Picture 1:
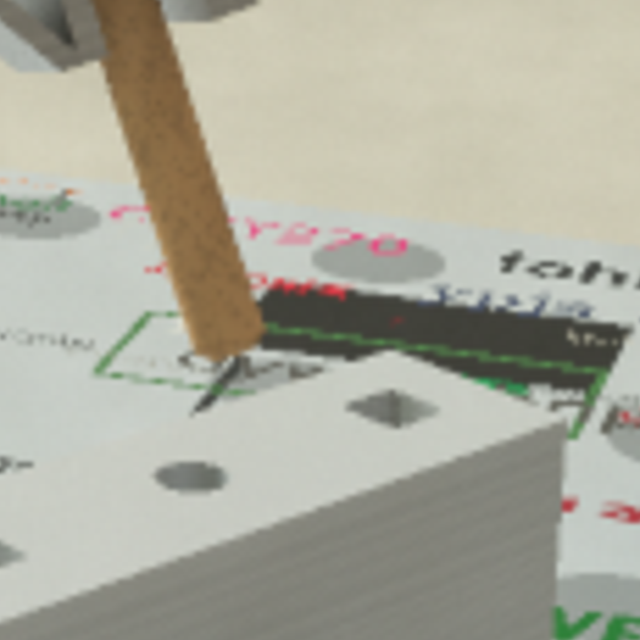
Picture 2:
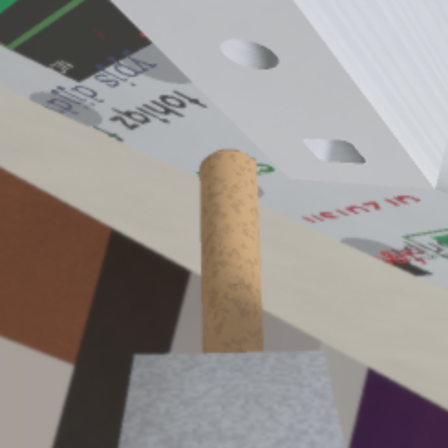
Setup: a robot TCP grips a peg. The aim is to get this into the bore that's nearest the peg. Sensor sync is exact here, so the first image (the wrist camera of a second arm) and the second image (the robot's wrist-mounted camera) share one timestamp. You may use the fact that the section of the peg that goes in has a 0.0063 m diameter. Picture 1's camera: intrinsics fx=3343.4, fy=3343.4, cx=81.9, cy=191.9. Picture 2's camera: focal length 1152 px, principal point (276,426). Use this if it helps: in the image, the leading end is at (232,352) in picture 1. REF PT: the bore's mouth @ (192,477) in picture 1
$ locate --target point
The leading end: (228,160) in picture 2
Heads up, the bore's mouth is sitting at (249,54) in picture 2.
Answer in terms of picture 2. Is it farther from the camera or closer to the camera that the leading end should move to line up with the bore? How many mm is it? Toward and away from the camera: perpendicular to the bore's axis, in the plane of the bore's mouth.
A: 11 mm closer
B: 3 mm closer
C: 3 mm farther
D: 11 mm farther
B
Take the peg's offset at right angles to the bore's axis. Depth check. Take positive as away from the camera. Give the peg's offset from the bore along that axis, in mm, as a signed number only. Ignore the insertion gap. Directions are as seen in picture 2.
+3
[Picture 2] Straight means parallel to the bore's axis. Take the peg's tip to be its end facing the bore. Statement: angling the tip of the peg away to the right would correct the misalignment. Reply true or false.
true
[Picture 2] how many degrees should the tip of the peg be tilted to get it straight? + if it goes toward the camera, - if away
+18°
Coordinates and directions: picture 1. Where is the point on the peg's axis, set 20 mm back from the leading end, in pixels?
(160,126)
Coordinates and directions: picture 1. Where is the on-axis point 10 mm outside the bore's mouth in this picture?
(195,367)
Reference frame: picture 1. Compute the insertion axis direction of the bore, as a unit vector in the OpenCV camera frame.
[-0.02, 0.95, 0.31]
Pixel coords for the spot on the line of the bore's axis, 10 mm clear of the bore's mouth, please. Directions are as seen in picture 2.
(226,140)
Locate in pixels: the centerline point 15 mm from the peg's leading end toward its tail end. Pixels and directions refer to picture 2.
(231,279)
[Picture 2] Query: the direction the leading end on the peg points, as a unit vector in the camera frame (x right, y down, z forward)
[-0.04, -0.92, 0.38]
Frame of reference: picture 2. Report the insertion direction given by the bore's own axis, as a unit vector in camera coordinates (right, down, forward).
[0.24, -0.96, 0.12]
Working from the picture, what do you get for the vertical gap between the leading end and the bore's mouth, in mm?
11
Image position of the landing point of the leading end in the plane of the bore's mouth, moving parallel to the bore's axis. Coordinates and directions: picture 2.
(252,68)
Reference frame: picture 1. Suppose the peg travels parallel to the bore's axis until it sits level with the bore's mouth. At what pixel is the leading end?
(228,472)
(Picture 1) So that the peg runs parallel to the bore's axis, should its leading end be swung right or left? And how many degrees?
19° left
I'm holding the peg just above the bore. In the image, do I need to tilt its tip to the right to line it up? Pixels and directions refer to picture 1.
No
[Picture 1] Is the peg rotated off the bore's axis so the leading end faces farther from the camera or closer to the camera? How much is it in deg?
10° closer
